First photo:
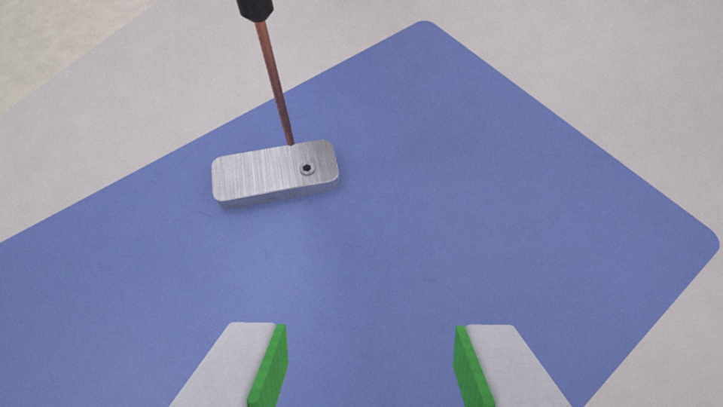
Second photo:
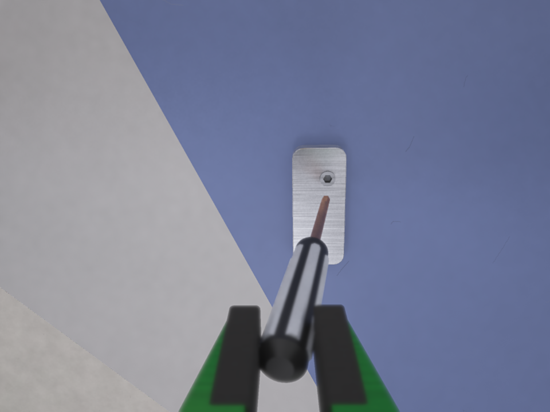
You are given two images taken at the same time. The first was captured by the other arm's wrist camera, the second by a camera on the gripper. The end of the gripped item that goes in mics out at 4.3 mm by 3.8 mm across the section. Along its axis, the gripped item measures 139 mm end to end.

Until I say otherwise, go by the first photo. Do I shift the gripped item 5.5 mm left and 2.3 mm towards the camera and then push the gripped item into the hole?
Not yet. That move goes the wrong way. Tilt the gripped item's tail end 8° towards the camera, pivoting on its tip. Move the gripped item 5.5 mm right and 2.3 mm towards the camera. Then push it straight in.
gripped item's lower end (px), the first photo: (291, 143)
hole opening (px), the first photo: (306, 167)
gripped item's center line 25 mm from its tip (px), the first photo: (281, 105)
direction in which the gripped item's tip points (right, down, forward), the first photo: [0.03, 0.59, 0.81]
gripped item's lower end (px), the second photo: (326, 199)
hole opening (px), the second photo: (327, 179)
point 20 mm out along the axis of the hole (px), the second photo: (329, 188)
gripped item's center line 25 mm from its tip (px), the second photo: (321, 214)
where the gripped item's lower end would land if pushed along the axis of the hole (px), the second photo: (323, 188)
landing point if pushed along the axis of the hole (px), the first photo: (296, 166)
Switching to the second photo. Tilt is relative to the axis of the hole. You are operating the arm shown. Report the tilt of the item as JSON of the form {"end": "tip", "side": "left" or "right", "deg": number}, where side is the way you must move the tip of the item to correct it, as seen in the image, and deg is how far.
{"end": "tip", "side": "left", "deg": 8}
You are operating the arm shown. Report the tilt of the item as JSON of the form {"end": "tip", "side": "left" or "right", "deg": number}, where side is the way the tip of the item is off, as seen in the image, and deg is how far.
{"end": "tip", "side": "right", "deg": 8}
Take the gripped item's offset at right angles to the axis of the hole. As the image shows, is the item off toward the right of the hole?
No
